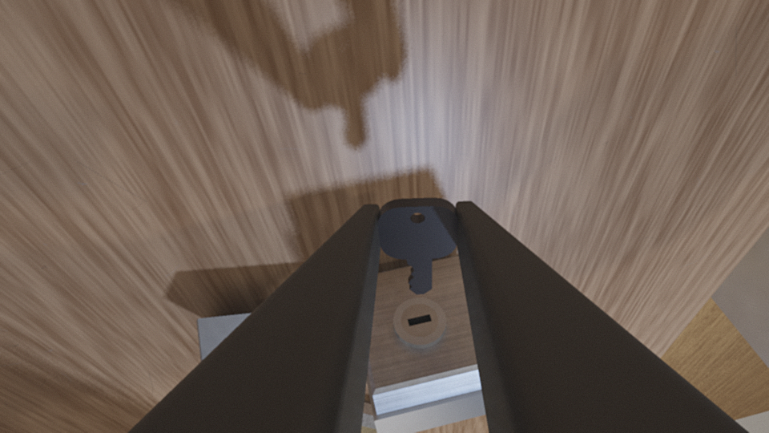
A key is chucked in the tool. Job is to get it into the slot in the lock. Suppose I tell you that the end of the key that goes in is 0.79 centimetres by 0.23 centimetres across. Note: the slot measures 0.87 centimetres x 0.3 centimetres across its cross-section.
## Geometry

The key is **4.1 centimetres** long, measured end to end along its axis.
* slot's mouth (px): (419, 320)
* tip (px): (419, 291)
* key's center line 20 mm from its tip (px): (418, 252)
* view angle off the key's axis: 35°
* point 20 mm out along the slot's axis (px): (419, 291)
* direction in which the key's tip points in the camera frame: [0.07, 0.69, 0.72]
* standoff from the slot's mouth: 24.8 mm
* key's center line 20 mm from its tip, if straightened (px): (419, 254)
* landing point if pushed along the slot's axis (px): (420, 328)

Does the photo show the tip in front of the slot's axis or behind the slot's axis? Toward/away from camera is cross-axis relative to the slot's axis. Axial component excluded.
in front

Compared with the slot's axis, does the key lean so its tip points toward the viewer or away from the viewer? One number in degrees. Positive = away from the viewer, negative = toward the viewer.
-2

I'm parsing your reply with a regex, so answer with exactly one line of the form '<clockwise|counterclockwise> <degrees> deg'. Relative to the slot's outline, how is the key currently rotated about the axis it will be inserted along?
clockwise 14 deg

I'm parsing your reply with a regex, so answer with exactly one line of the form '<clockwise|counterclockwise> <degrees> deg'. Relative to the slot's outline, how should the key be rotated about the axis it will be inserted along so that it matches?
counterclockwise 14 deg
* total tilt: 2°
